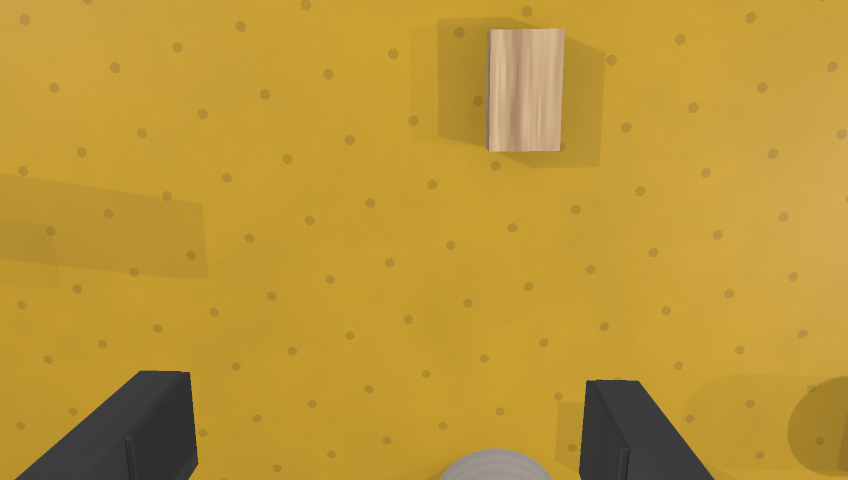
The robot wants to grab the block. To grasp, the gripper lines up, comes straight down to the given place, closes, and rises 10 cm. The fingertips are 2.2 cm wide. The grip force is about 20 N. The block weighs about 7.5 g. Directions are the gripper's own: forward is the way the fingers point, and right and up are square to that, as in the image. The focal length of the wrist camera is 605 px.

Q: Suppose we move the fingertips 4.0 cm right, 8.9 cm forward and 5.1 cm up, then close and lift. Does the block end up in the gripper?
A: Yes.

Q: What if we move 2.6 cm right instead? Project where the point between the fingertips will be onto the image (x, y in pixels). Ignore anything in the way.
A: (507, 425)

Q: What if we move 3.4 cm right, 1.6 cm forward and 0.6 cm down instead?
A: (531, 413)

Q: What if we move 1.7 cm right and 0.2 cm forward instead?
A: (466, 419)

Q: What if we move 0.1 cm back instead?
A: (386, 425)

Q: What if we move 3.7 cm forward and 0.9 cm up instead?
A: (398, 318)

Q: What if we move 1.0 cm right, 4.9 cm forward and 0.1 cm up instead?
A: (433, 332)
